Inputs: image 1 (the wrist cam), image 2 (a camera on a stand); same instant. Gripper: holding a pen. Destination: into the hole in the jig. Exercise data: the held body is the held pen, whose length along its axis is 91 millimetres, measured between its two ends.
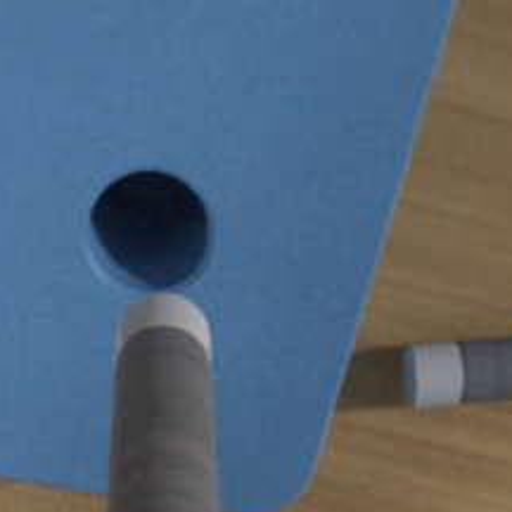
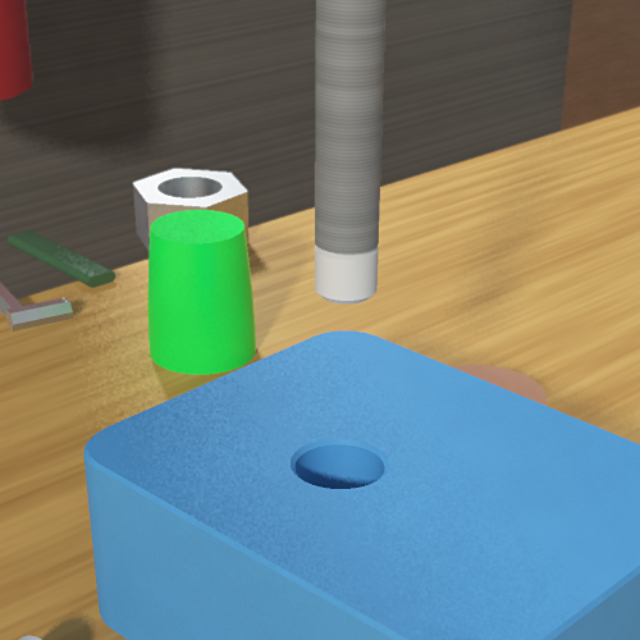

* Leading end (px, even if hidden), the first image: (163, 334)
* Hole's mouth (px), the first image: (148, 235)
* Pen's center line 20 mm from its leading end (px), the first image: (162, 419)
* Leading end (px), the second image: (345, 293)
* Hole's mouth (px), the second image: (339, 463)
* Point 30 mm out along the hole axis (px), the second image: (342, 312)
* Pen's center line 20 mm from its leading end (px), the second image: (347, 177)
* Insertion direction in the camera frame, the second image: [-0.03, 0.85, 0.52]
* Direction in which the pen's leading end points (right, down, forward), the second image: [-0.03, 0.85, 0.52]
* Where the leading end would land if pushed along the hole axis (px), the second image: (343, 470)
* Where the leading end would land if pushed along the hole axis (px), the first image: (162, 221)

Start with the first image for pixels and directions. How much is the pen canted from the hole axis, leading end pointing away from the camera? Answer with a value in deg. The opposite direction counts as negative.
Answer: 0

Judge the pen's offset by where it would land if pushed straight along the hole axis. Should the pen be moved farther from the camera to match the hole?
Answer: Yes

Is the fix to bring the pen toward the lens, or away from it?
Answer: Away from the lens, 1.9 mm.

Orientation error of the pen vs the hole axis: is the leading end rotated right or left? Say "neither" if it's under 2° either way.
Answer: neither
